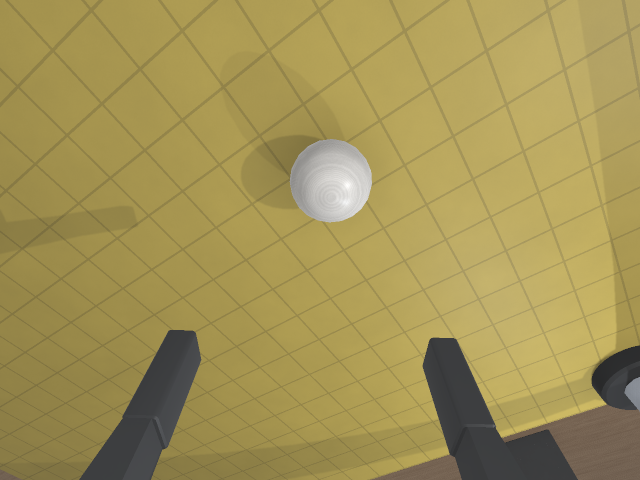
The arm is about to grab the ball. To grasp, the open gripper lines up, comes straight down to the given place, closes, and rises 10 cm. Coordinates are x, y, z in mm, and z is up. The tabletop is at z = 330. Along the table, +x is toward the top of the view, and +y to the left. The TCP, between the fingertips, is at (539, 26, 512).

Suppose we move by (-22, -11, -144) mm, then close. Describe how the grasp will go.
A finger catches its edge, and pushes it aside.

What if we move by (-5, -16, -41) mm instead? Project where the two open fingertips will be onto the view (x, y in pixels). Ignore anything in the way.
(263, 286) and (435, 291)

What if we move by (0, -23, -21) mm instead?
(273, 305) and (468, 311)

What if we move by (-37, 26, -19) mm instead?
(170, 371) and (345, 376)

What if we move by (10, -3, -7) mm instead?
(208, 310) and (432, 317)

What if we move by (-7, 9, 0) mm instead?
(178, 359) and (398, 365)

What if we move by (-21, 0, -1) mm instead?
(209, 382) and (416, 388)

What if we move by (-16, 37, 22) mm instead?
(70, 434) and (321, 440)

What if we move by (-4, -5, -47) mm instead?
(241, 276) and (407, 281)
